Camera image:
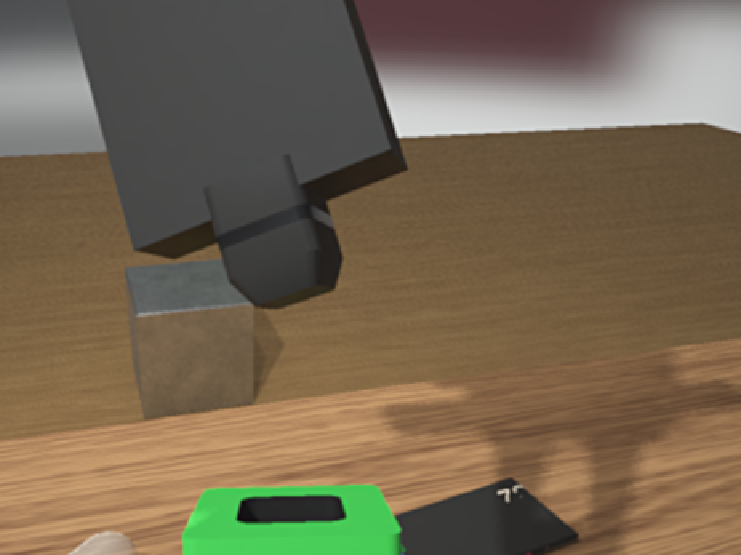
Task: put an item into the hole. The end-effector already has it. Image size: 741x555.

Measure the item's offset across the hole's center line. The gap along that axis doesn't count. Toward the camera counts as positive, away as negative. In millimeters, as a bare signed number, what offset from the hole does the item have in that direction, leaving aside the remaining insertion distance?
1.3
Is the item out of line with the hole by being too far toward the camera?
Yes
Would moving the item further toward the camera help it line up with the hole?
No
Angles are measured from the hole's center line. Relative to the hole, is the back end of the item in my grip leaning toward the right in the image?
No
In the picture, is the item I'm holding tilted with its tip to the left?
No
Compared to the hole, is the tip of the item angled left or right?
Right.
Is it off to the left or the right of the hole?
right
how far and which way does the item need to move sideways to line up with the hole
1.0 mm left
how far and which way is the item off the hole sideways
1.0 mm right
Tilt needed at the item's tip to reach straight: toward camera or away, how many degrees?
Away, 8°
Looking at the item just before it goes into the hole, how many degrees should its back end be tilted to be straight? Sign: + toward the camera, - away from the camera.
+8°
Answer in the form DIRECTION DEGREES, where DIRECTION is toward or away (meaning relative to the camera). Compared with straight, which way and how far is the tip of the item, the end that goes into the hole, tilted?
toward 8
